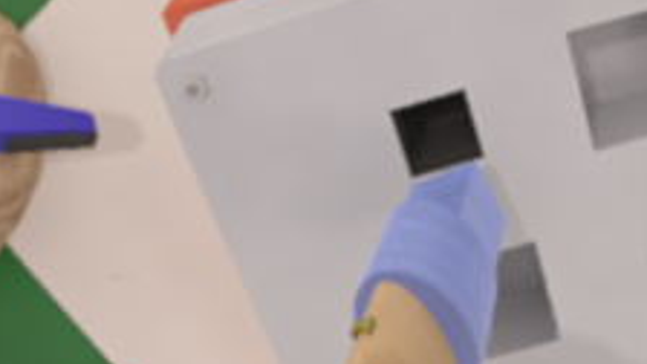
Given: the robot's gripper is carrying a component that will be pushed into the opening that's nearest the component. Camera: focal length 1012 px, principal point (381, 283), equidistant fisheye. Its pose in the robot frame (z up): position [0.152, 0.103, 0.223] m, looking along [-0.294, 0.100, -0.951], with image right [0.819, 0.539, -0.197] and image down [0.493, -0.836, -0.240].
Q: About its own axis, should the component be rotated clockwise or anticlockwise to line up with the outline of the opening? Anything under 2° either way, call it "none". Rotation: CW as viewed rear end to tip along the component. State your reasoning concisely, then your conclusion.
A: Across its tip, its midline runs from (430, 211) to (489, 189)
Matched to the opening, that would run from (428, 206) to (492, 195)
So it's rolled about 11° anticlockwise
Final answer: clockwise

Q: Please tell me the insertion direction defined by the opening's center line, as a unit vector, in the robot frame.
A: [-0.53, 0.50, -0.69]

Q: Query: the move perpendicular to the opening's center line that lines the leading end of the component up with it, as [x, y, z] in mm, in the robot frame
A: [-4.5, 3.5, 5.9]

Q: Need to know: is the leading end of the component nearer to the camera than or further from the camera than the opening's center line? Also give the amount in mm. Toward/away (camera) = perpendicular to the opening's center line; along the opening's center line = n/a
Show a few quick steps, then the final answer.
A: Tip at (459, 200), opening at (437, 134)
Gap along the axis ≈ 8.0 mm
Pushed straight in, it lands at (455, 178)
Its miss has a component of 47.1 px further from the camera
Scale that way ≈ 5.8 px/mm
Offset = 47.1 / 5.8 = 8.1 mm
Final answer: 8.1 mm further

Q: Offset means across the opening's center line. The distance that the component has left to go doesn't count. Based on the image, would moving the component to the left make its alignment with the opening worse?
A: No

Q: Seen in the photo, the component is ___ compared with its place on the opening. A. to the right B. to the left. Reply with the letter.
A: A

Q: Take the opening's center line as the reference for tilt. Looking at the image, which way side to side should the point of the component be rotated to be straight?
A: Left

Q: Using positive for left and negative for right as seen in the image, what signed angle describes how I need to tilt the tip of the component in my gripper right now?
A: 14°

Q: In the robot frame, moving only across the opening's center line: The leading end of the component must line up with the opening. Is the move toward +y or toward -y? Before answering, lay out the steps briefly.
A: Move to the right ≈ -1.2 mm, along [0.73, 0.68, -0.06]
Move further from the camera ≈ -8.1 mm, along [0.44, -0.53, -0.72]
y: -1.2 × 0.68 + -8.1 × -0.53 = 3.5 mm
Final answer: +y

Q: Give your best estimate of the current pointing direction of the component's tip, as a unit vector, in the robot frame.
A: [-0.33, 0.64, -0.69]

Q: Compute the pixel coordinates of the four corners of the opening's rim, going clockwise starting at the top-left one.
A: (388, 110), (464, 88), (485, 157), (411, 179)

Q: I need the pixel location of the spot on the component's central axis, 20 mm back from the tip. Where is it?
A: (439, 269)
